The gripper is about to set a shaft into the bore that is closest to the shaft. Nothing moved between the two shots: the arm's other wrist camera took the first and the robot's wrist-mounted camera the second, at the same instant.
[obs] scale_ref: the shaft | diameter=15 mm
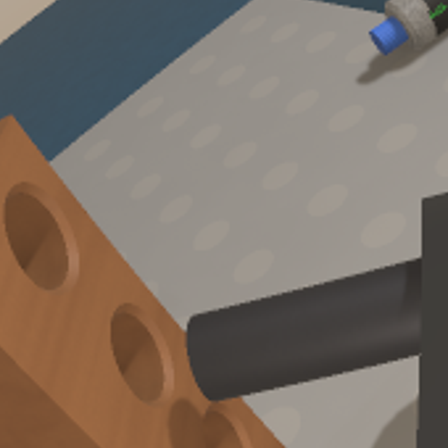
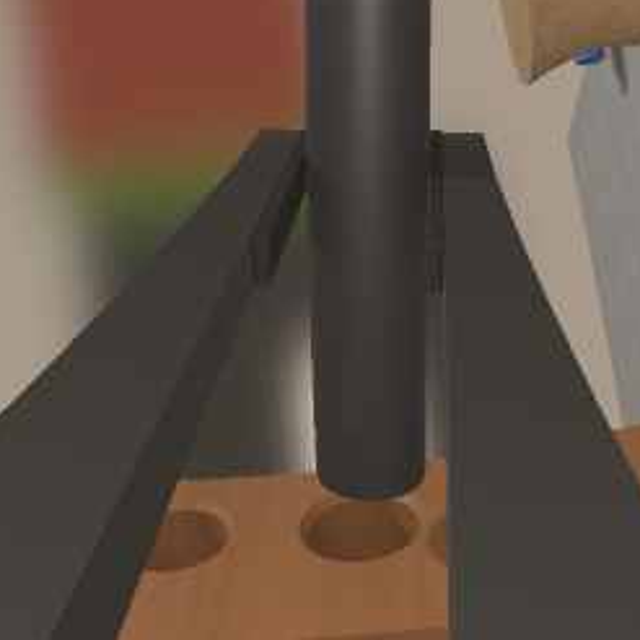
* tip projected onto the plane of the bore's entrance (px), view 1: (150, 377)
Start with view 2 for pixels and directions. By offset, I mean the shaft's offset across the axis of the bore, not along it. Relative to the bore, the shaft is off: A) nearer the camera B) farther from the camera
A
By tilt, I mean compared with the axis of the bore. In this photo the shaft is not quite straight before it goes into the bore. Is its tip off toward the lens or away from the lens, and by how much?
Away from the lens, 2°
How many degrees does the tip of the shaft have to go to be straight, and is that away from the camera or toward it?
2°, toward the camera
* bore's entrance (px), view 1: (143, 355)
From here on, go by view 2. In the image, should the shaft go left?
Yes
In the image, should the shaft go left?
Yes
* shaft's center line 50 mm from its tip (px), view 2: (367, 123)
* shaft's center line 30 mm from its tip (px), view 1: (377, 317)
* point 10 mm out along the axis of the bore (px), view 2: (351, 468)
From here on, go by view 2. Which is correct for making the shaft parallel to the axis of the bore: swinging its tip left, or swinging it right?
right
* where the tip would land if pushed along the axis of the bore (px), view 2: (383, 531)
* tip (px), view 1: (205, 358)
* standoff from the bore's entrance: 11.2 mm
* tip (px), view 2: (370, 470)
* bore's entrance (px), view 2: (362, 522)
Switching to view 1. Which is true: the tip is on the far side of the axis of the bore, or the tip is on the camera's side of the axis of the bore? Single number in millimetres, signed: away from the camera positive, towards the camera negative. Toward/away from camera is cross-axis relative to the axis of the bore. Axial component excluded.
-0.4
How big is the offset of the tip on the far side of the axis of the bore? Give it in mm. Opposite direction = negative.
-0.4
